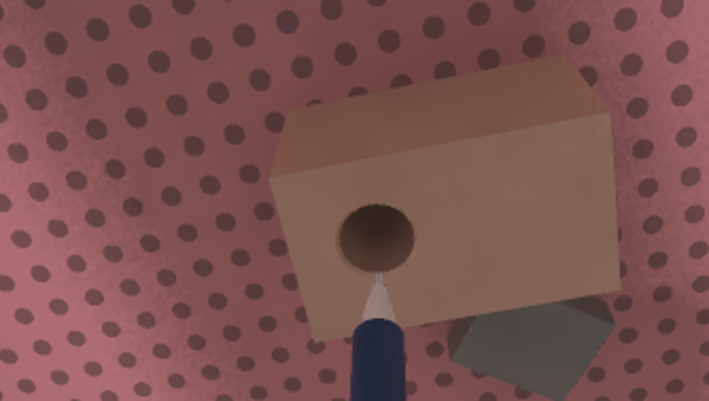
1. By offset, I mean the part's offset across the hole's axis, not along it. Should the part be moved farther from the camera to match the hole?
No

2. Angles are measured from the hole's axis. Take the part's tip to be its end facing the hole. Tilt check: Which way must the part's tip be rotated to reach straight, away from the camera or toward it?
The tip must be rotated 8.9° away from the camera.

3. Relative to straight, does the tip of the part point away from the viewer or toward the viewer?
toward

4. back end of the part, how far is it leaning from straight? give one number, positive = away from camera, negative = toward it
+8.9°
